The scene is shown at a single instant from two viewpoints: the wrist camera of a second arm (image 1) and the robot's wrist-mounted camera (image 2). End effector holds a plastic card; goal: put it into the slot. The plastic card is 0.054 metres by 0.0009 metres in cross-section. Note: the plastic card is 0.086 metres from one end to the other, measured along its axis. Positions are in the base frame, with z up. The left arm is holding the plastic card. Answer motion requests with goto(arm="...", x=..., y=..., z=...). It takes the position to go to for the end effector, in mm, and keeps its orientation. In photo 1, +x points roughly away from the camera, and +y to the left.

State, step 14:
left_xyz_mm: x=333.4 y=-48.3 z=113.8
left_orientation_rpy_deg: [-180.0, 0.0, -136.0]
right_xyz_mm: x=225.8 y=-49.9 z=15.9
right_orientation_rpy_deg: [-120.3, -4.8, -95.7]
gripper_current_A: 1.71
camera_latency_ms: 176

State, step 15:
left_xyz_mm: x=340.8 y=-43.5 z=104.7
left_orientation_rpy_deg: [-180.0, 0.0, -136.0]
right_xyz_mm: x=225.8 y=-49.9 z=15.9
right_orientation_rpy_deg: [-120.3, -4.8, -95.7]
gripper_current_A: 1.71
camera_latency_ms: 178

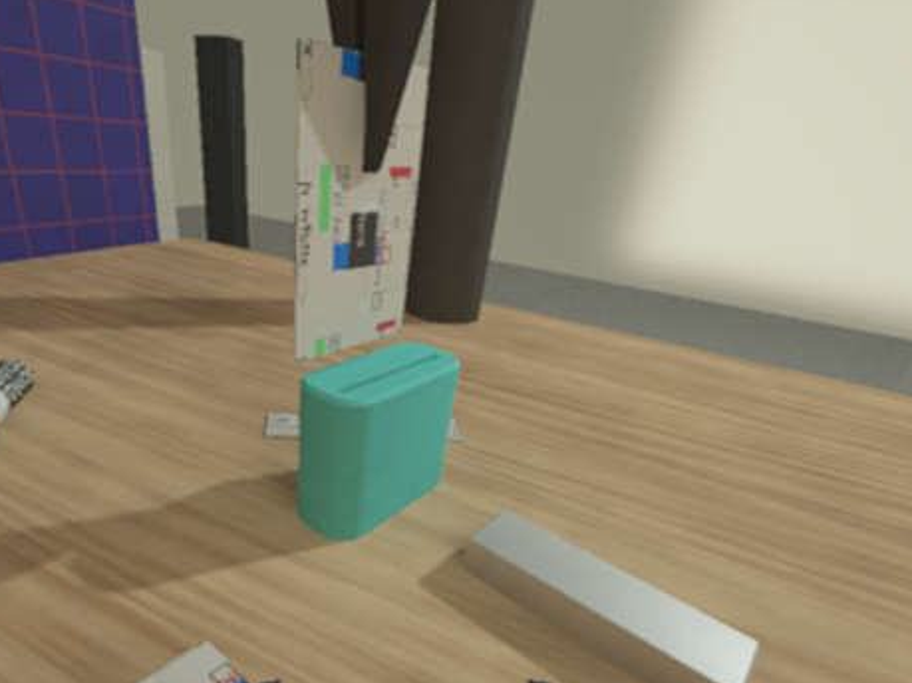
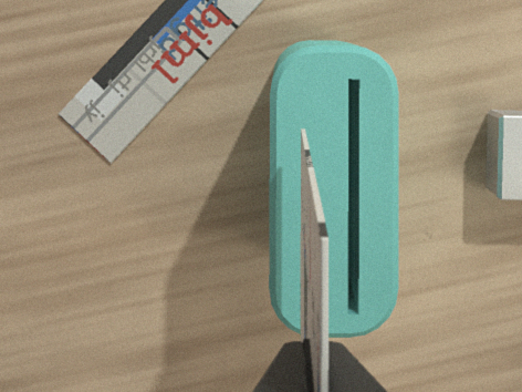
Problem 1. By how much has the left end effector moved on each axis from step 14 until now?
x=7.4 y=4.8 z=-9.1
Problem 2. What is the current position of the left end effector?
x=340.8 y=-43.5 z=104.7
